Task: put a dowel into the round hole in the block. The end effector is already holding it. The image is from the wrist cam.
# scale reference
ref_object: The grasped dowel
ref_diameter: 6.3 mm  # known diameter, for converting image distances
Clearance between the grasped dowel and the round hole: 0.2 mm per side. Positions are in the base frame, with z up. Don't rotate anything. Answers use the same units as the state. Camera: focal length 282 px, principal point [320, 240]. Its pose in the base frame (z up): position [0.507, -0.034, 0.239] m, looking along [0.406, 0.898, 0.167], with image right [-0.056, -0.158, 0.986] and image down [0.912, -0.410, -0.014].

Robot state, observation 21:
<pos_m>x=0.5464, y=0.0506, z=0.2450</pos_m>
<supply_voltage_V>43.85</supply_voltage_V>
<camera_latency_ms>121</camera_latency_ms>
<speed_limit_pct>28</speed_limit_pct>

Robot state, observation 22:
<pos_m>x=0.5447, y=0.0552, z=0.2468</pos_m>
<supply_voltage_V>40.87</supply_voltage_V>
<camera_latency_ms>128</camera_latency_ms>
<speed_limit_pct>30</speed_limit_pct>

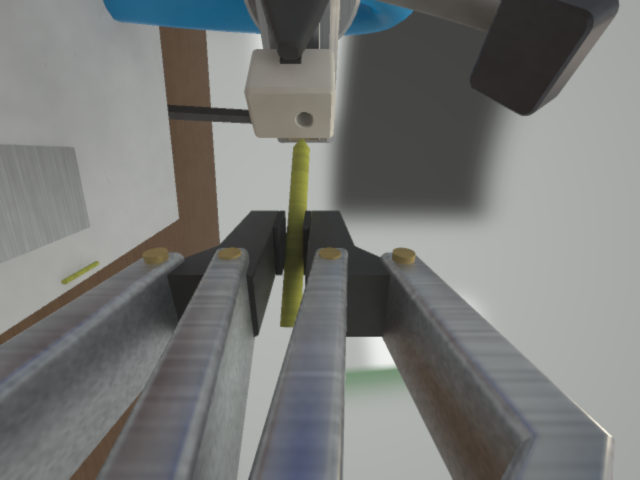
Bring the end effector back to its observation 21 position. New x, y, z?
x=0.5464, y=0.0506, z=0.2450
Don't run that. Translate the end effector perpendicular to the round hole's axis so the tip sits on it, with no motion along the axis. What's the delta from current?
x=-0.0004, y=-0.0004, z=0.0007
